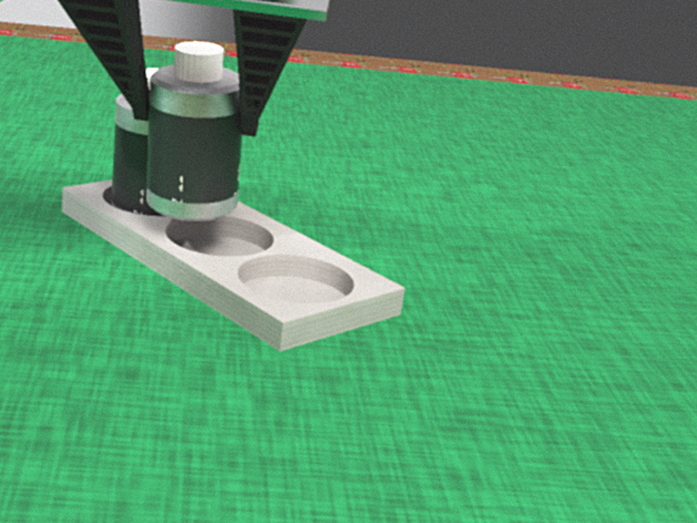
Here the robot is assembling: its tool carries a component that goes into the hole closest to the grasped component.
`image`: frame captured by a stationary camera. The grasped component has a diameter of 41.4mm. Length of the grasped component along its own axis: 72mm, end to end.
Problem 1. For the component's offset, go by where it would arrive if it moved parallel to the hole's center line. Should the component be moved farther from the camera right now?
No
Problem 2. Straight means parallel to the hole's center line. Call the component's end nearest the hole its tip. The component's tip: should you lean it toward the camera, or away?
toward
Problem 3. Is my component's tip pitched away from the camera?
Yes.
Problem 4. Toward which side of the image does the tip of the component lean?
Right
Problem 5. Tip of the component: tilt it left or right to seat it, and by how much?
Left by 1.8°
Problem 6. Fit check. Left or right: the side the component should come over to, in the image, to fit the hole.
Right
